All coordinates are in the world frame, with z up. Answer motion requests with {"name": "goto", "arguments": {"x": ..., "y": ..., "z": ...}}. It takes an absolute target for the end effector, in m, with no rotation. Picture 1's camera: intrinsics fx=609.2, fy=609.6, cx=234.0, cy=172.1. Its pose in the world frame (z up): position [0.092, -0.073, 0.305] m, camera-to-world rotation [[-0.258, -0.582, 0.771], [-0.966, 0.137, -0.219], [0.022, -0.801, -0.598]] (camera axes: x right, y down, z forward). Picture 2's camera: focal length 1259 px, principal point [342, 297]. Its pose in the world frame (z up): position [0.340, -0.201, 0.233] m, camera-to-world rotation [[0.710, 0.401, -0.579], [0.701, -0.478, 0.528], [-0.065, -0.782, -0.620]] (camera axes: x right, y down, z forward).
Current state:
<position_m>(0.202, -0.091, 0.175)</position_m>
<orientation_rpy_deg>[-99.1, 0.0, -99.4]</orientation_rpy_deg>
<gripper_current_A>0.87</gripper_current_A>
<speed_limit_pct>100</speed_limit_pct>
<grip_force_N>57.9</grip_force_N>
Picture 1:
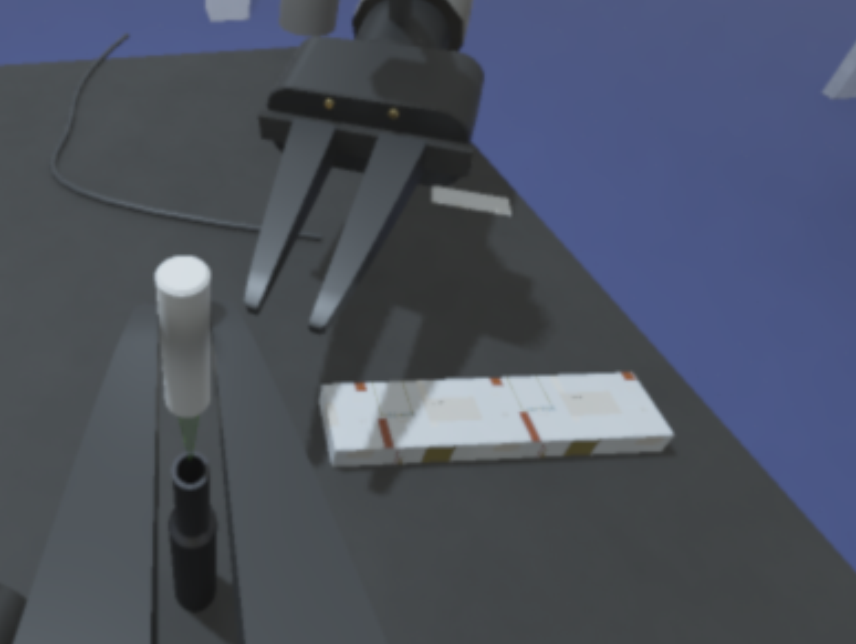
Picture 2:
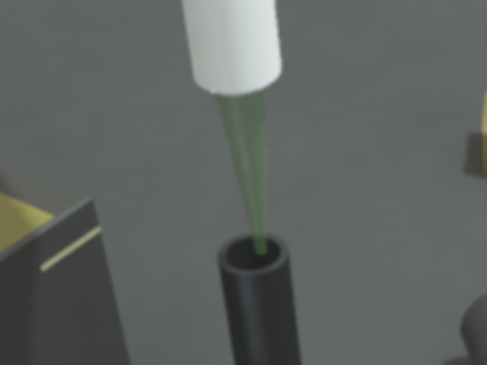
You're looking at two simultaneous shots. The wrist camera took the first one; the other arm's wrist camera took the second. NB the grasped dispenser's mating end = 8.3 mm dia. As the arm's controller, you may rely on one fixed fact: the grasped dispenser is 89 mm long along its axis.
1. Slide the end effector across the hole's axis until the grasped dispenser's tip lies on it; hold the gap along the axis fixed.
{"name": "goto", "arguments": {"x": 0.199, "y": -0.090, "z": 0.175}}
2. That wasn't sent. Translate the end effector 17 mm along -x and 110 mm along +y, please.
{"name": "goto", "arguments": {"x": 0.185, "y": 0.019, "z": 0.175}}
